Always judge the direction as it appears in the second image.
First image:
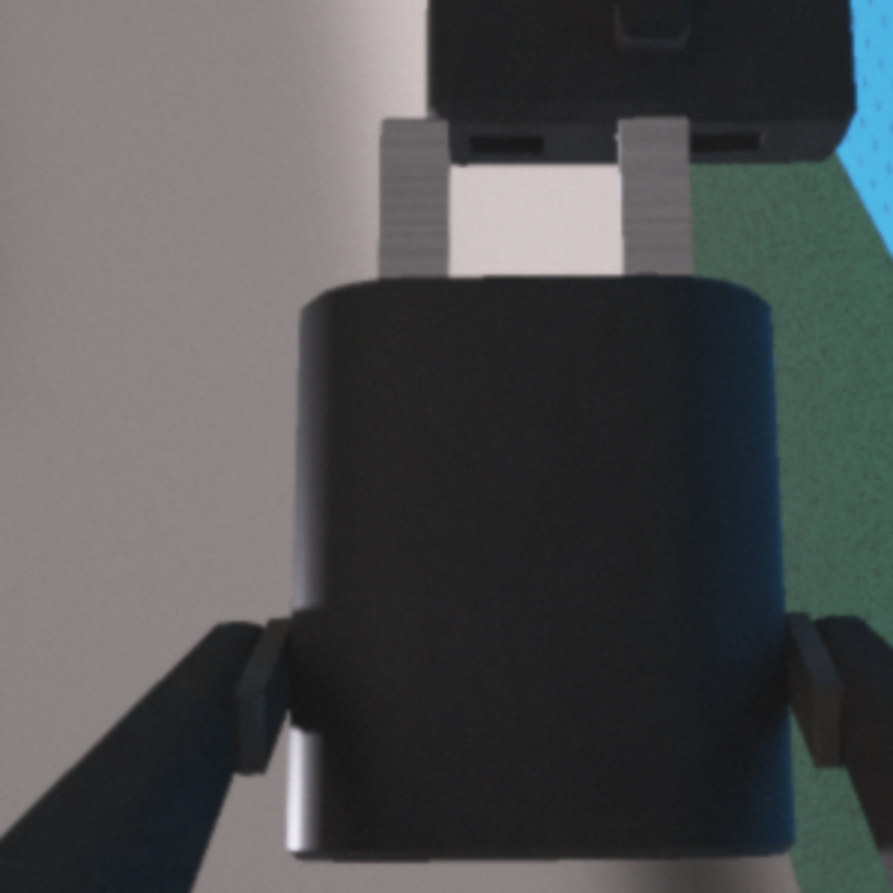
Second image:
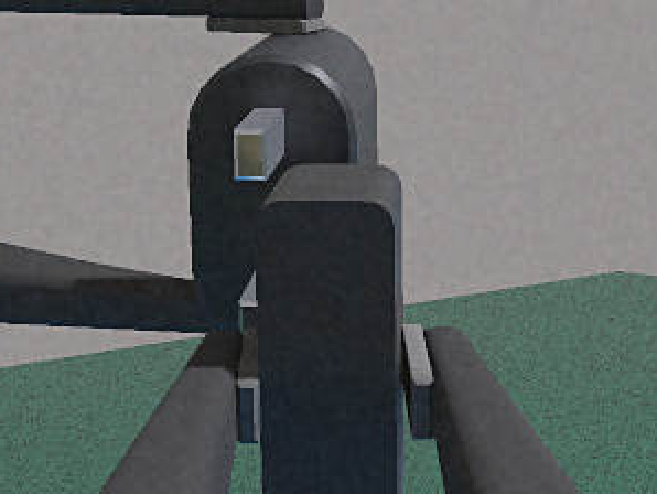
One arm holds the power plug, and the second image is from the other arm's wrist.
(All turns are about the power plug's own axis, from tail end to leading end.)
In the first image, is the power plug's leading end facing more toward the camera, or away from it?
Away
